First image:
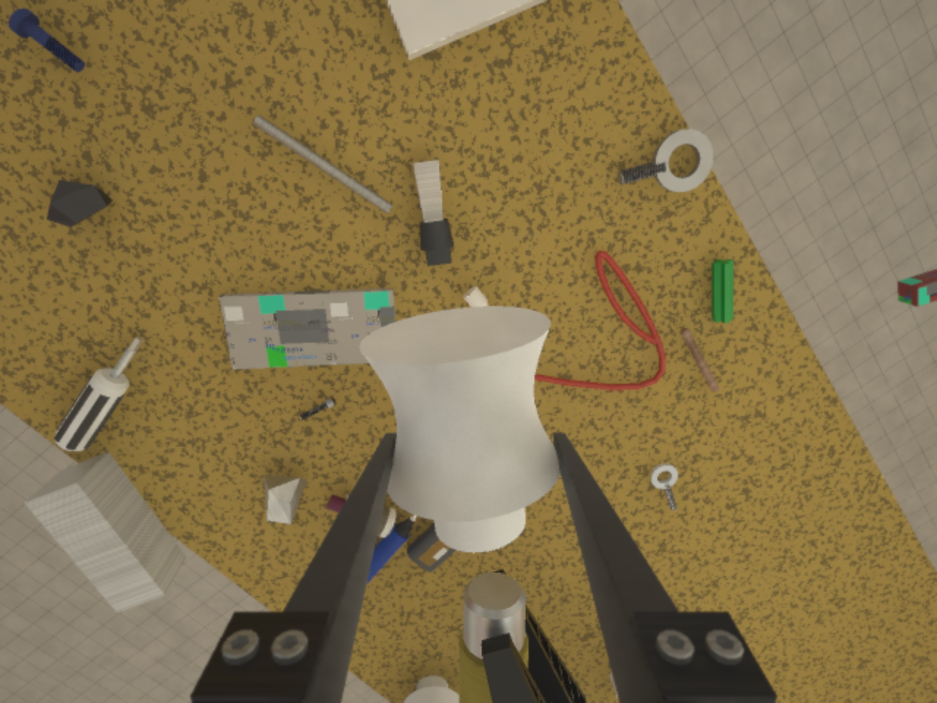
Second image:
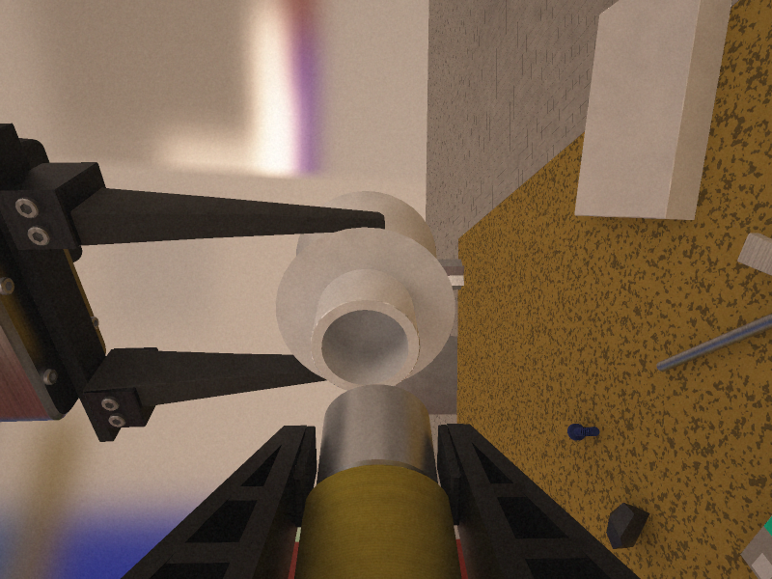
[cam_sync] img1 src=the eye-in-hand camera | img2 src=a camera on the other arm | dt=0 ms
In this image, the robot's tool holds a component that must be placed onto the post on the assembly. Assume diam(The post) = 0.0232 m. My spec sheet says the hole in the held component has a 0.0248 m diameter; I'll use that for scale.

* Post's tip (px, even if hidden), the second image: (376, 417)
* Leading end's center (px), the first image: (480, 522)
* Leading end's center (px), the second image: (365, 348)
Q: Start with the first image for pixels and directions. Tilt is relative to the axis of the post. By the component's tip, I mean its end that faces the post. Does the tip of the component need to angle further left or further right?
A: Further left
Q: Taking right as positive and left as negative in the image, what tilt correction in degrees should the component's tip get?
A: -7°
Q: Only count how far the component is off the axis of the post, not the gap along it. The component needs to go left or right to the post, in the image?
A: Right
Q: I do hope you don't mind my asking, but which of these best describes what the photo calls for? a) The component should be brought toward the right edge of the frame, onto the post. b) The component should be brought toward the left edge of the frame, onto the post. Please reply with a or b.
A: a
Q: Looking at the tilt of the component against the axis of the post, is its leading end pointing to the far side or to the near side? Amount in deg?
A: Far side, 1°
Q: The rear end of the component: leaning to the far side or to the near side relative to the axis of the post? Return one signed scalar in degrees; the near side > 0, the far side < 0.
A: 1
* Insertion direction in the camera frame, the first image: [0.00, 0.95, 0.30]
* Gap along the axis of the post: 31 mm
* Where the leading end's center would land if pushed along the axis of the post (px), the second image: (363, 434)
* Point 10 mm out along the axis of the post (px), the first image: (495, 567)
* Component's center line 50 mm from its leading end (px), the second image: (366, 279)
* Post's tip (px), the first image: (494, 590)
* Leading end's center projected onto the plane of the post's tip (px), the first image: (480, 596)
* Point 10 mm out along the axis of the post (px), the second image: (376, 386)
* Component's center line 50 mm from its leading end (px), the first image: (462, 388)
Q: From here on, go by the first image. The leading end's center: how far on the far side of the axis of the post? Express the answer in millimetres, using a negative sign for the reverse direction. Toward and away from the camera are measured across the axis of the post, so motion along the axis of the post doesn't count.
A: -3
